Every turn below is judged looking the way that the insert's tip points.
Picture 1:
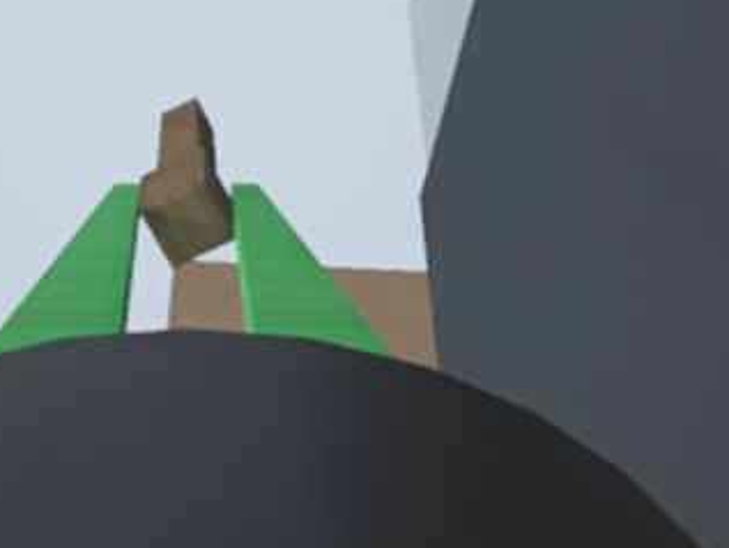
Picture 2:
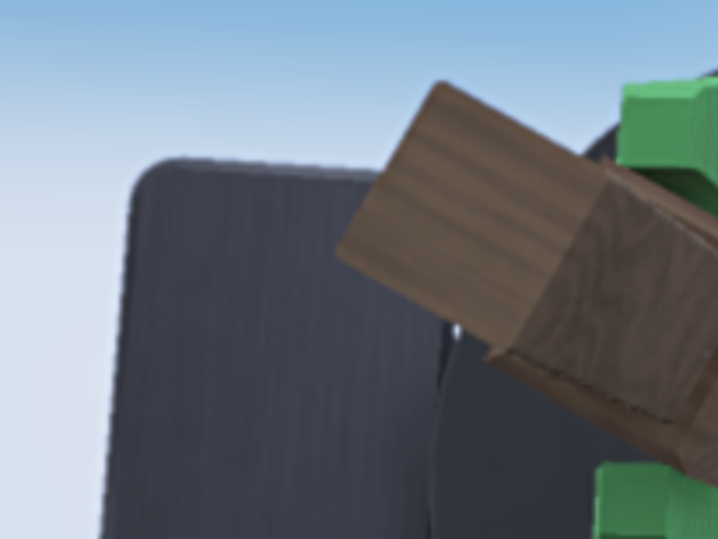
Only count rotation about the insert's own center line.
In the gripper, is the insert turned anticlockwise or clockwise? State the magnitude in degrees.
Anticlockwise, 27°
